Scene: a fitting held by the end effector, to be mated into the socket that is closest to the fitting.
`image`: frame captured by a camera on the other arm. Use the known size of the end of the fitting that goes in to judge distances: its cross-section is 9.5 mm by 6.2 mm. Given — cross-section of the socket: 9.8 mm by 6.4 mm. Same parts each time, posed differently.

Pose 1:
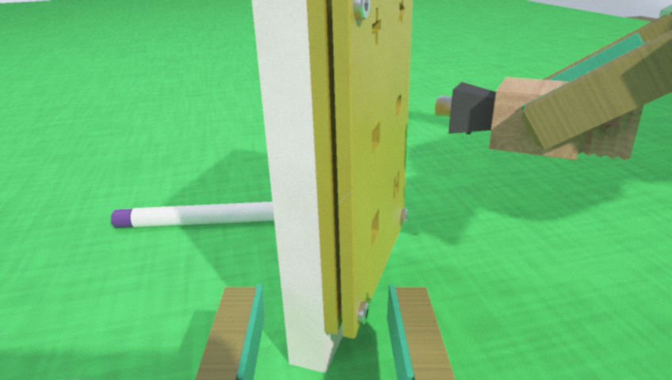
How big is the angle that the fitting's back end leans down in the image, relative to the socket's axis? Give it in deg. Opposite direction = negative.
+1.7
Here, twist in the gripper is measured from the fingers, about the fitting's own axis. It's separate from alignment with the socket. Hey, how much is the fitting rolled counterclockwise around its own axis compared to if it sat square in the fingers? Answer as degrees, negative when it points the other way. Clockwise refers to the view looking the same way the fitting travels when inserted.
+0.3
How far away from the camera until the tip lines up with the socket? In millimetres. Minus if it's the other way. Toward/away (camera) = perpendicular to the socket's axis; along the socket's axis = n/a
-7.9
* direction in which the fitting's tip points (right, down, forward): [-0.91, -0.16, 0.37]
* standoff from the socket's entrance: 11.8 mm

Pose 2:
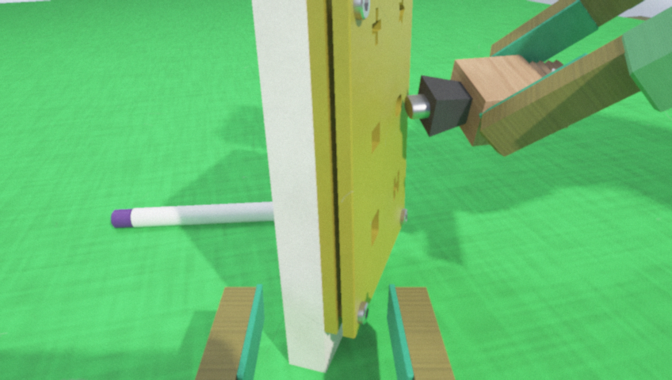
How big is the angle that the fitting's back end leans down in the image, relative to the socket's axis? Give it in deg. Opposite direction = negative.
-8.8
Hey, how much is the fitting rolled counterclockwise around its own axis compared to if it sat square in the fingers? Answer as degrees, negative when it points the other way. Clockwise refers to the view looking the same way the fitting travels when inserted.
-2.2
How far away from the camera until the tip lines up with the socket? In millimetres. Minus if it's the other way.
-2.2
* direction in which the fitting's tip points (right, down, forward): [-0.98, 0.11, -0.17]
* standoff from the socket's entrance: 2.9 mm

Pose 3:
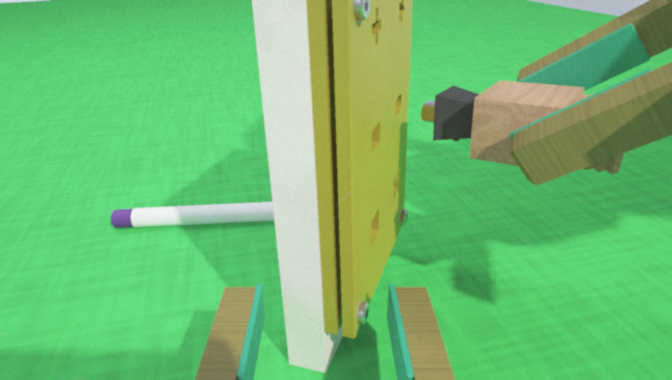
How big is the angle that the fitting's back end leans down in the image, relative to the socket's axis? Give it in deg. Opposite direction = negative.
+2.6
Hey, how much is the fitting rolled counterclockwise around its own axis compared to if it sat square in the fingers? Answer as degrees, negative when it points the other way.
-13.2
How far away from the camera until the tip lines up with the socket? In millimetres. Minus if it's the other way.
-2.1
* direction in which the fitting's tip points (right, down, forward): [-0.84, -0.20, 0.50]
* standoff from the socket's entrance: 9.0 mm

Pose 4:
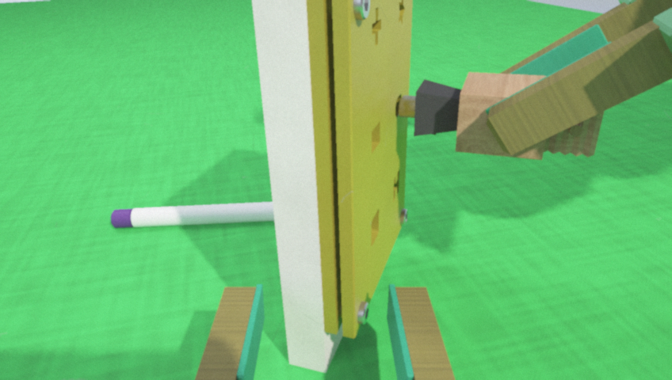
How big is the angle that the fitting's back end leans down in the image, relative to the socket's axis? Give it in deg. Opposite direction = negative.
0.0
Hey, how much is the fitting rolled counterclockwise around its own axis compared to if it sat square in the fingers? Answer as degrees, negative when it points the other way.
0.0
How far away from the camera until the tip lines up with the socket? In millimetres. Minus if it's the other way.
0.0
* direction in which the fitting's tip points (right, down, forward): [-0.95, -0.12, 0.30]
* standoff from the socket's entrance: 1.0 mm

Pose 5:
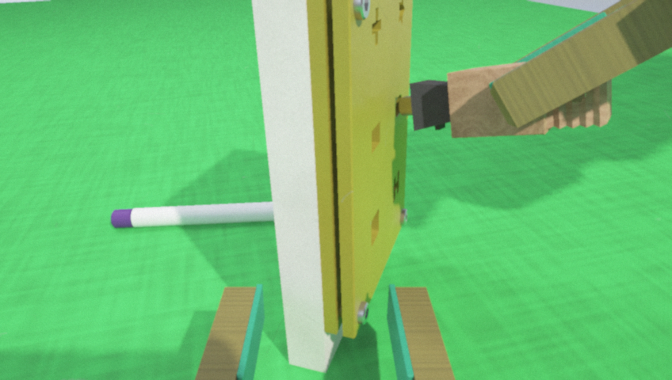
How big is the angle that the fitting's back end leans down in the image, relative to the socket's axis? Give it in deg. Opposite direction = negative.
-7.9
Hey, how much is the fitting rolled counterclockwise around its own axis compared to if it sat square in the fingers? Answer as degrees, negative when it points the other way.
-1.2
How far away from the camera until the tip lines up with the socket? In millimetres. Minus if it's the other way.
+2.4
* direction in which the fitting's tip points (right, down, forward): [-0.84, -0.02, 0.54]
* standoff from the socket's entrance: 2.5 mm

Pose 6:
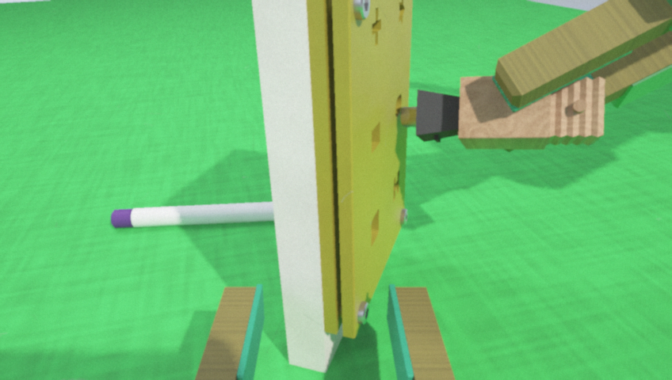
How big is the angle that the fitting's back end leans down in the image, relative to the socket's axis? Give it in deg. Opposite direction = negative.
-5.6
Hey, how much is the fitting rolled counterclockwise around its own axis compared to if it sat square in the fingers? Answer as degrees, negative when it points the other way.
+10.8
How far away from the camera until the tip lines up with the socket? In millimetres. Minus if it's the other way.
-1.5
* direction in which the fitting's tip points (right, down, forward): [-0.94, -0.03, 0.35]
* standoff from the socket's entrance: 1.7 mm

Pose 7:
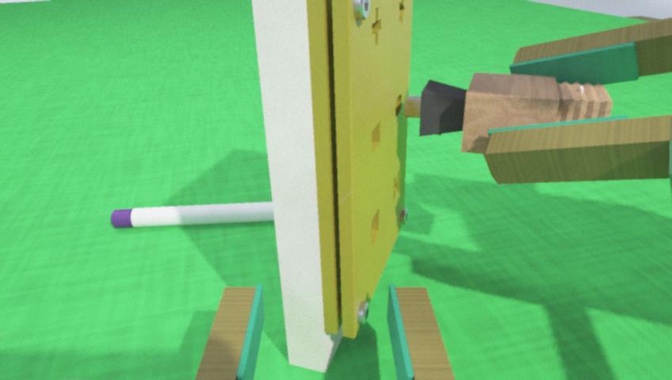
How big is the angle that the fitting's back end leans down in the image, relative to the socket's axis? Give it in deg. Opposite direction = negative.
0.0
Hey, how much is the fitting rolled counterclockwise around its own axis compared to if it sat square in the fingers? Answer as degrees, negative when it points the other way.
-23.3
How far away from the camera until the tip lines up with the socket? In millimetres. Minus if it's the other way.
0.0
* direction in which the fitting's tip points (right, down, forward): [-0.95, -0.12, 0.30]
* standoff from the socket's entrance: 2.7 mm
